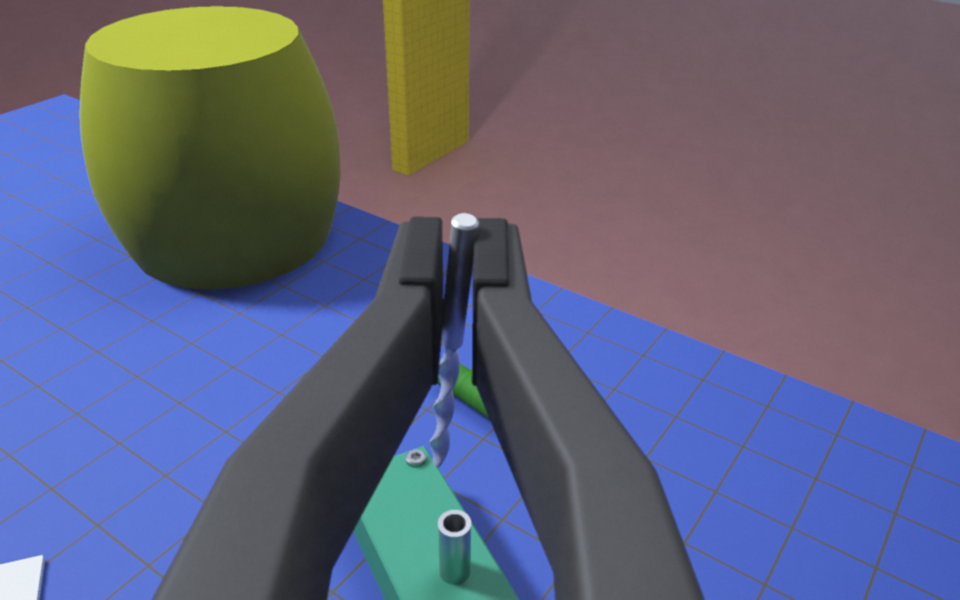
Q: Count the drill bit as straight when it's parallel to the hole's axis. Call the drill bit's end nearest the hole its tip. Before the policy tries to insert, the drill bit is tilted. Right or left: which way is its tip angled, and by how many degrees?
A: Left, 5 degrees

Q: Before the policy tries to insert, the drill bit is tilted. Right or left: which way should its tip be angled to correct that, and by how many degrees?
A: Right, 5 degrees

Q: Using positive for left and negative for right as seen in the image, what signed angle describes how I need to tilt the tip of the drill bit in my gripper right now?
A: -5°

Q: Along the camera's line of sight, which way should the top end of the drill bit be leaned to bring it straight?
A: Away from the camera

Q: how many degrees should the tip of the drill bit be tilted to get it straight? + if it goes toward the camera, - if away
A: +5°

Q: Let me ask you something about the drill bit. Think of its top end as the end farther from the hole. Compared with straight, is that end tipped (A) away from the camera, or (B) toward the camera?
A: B

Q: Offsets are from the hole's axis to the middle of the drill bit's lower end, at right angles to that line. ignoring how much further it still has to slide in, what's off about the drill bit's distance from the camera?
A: it's too far

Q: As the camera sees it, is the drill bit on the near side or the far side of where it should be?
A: the far side

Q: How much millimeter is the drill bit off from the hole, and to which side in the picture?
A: 4.2 mm to the left
